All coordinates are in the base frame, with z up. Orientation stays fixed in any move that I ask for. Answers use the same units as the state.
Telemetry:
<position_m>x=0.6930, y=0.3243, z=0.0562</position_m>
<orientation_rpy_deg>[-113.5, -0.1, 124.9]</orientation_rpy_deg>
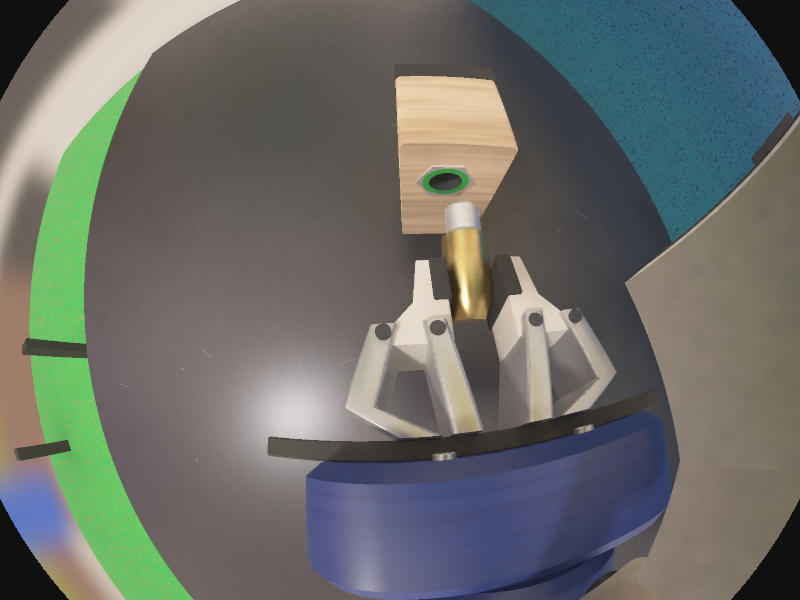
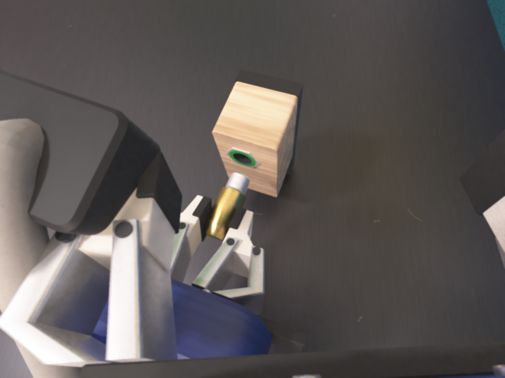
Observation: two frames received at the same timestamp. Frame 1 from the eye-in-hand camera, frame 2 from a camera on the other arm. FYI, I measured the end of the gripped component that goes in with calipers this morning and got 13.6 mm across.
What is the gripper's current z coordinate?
0.0562
